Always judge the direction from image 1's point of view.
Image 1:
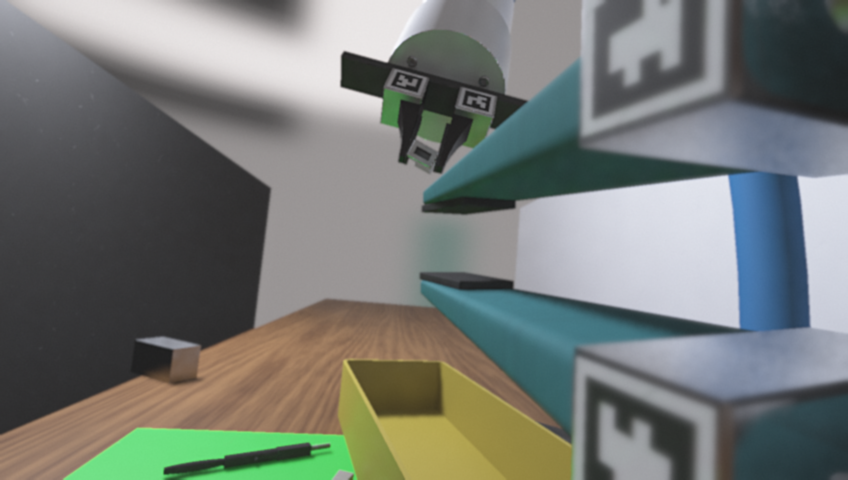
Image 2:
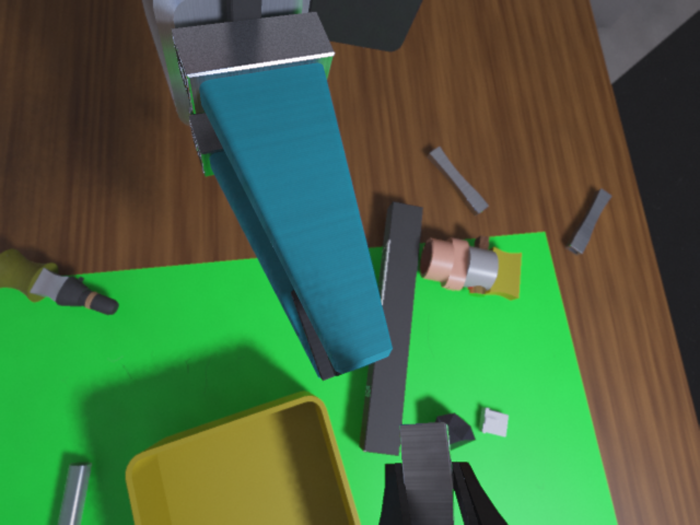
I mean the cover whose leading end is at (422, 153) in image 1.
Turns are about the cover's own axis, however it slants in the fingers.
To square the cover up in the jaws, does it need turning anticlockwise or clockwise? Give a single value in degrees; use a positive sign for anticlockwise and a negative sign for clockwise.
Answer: 14
